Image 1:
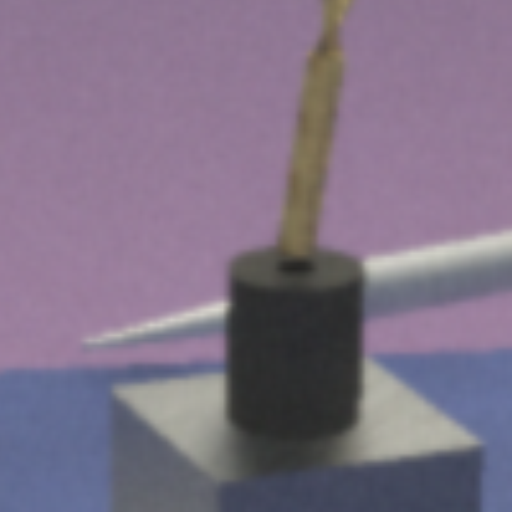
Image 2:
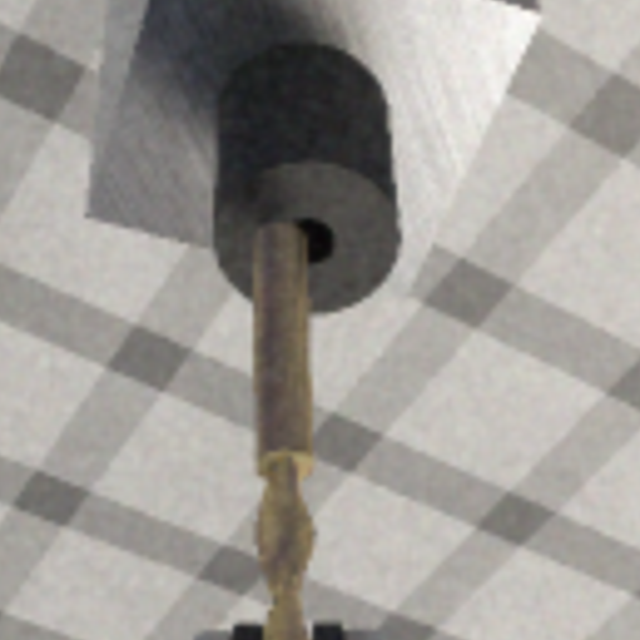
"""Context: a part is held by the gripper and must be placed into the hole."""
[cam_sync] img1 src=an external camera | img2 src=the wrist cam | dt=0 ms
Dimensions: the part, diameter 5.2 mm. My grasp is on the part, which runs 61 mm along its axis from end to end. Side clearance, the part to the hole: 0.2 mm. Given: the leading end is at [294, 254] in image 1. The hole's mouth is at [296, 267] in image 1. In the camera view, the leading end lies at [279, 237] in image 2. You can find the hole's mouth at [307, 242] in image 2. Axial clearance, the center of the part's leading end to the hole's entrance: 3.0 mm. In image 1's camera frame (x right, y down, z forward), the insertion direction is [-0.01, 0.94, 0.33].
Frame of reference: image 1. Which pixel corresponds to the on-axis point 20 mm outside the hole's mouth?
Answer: [298, 123]

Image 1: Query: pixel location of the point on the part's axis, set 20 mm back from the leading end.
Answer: [318, 107]

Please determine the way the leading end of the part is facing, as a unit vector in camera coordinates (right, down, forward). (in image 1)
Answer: [-0.15, 0.97, 0.21]

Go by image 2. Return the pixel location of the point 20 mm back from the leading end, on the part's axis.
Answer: [283, 404]

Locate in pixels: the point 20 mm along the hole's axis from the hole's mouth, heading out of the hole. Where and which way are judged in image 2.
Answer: [312, 376]

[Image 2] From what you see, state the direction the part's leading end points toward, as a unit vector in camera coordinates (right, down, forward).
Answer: [-0.02, -0.87, 0.50]

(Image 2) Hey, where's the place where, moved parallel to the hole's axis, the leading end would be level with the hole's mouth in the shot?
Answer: [279, 218]

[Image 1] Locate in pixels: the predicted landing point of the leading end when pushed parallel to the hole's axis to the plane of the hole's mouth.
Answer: [294, 276]

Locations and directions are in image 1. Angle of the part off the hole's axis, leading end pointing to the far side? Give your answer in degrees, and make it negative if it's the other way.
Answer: -8

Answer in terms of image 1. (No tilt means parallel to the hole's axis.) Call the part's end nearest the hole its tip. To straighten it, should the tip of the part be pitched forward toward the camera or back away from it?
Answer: The tip should be pitched back away from the camera.

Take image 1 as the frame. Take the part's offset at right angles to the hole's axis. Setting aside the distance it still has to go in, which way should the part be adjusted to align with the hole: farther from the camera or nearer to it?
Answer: Farther

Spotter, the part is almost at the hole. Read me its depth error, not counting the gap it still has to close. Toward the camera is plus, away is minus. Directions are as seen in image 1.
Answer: +4.0 mm

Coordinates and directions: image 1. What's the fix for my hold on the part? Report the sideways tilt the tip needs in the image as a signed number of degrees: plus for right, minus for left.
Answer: 8°

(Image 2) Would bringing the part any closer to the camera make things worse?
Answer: Yes
